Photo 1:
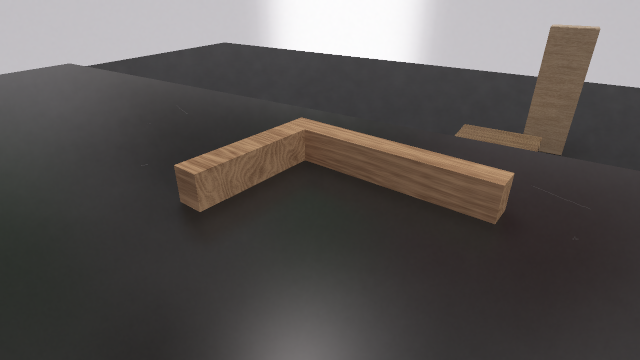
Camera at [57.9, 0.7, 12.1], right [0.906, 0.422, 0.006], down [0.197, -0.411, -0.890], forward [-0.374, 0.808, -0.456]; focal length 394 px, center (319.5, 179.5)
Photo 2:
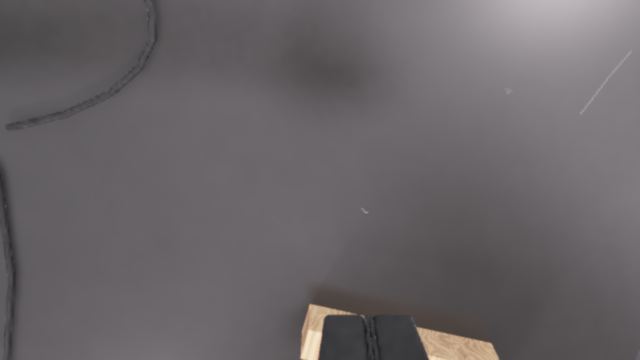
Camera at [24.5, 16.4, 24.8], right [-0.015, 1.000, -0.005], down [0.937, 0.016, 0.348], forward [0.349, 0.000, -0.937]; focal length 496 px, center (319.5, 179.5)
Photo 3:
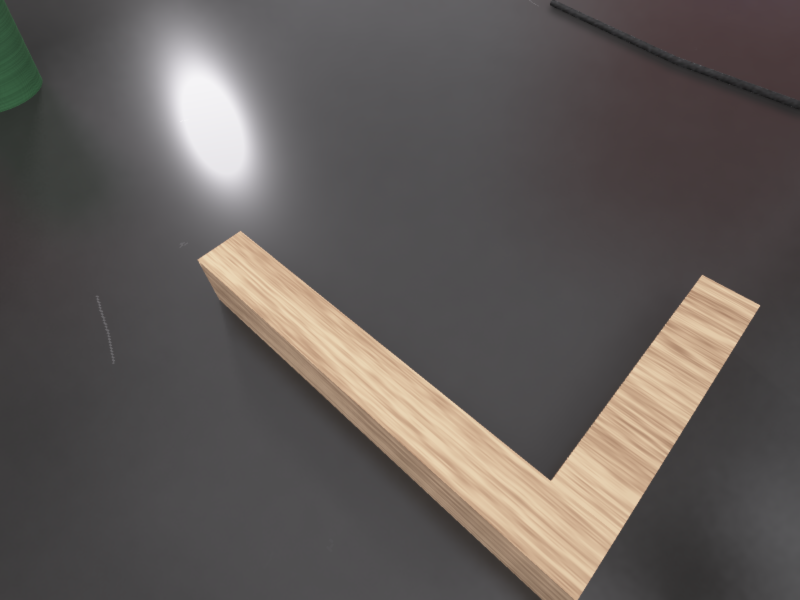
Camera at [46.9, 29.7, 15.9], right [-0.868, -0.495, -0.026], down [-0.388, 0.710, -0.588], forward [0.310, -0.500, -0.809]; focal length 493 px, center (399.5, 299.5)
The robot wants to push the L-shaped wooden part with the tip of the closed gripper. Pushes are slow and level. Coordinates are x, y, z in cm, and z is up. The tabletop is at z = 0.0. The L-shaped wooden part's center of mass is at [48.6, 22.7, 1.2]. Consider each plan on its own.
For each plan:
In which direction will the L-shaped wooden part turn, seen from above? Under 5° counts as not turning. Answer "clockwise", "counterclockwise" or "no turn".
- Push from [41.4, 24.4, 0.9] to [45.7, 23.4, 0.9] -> no turn
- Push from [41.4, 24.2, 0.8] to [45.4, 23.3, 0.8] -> no turn
